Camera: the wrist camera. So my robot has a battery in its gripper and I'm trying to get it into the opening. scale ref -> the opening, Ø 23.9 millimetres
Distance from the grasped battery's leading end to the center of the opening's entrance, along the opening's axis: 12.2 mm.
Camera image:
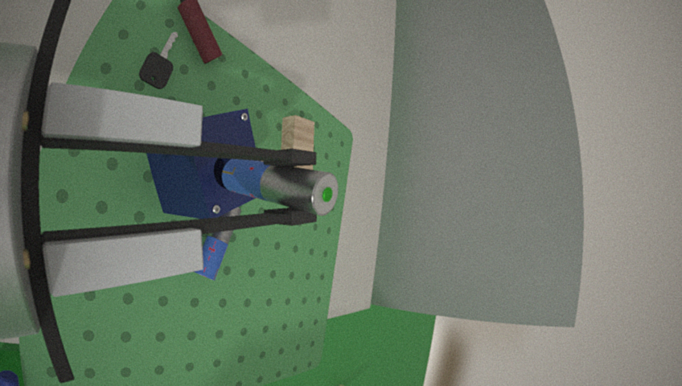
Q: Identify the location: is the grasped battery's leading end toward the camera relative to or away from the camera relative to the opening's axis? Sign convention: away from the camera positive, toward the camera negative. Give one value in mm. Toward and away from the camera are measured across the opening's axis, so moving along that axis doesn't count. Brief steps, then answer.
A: Tip at [235, 174], opening at [228, 170]
Gap along the axis ≈ 12.2 mm
Pushed straight in, it lands at [224, 175]
Its miss has a component of 4.5 px toward the camera
Scale that way ≈ 1.21 px/mm
Offset = 4.5 / 1.21 = 3.7 mm
Final answer: -3.7
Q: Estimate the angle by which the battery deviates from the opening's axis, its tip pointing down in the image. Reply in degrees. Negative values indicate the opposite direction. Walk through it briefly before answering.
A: Tip at [235, 174]
50 mm back along its center line: [294, 187]
If it were straight, that would be at [295, 171]
The difference has a component of 15.9 px down in the image
At about 1.96 px/mm, that's 15.9 / 1.96 = 8.1 mm
Its back end leans asin(8.1 / 50) = 9° that way, so its tip points up in the image
Final answer: -9
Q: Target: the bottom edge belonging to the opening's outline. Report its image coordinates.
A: [229, 188]
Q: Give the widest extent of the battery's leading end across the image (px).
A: 34 px
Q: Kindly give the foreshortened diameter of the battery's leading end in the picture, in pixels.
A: 26 px
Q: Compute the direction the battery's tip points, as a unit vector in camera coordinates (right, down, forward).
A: [-0.84, -0.17, 0.52]
